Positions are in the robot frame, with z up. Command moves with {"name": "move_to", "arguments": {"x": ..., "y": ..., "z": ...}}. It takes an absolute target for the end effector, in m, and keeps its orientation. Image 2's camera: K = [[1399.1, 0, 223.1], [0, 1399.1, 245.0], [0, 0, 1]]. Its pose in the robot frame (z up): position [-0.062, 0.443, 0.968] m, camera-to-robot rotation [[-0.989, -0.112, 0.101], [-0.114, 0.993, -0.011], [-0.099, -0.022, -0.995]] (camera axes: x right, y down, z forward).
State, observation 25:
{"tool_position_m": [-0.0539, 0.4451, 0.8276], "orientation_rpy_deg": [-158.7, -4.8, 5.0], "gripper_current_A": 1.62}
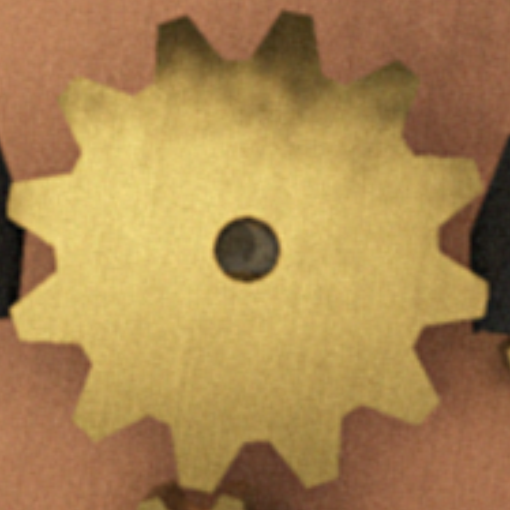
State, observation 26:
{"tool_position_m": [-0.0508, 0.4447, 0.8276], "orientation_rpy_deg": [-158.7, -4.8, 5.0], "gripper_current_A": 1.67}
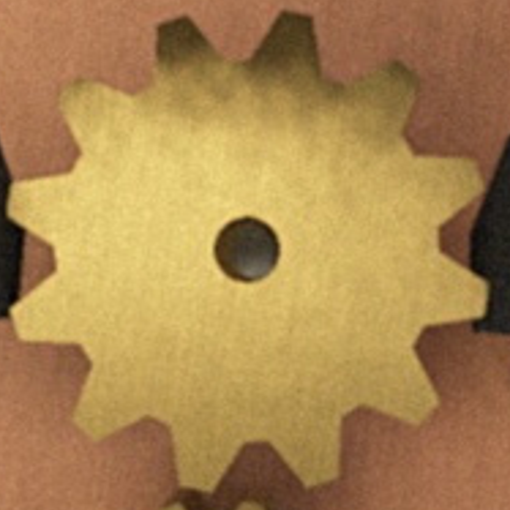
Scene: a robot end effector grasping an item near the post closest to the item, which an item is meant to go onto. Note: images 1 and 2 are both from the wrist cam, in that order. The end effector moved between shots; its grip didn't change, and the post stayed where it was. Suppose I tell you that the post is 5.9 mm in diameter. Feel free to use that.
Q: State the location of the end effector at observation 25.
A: [-0.0539, 0.4451, 0.8276]

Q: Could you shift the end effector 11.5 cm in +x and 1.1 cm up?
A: {"name": "move_to", "arguments": {"x": 0.0642, "y": 0.4447, "z": 0.8386}}

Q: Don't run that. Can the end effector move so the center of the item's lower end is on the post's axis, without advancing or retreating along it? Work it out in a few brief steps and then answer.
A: Now at [-0.0508, 0.4447, 0.8276]
Move by [-0.0003, -0.0004, 0.0000]
x: -0.0508 - 0.0003 = -0.0511
y: 0.4447 - 0.0004 = 0.4443
z: 0.8276 + 0.0000 = 0.8276
Answer: {"name": "move_to", "arguments": {"x": -0.0511, "y": 0.4443, "z": 0.8276}}
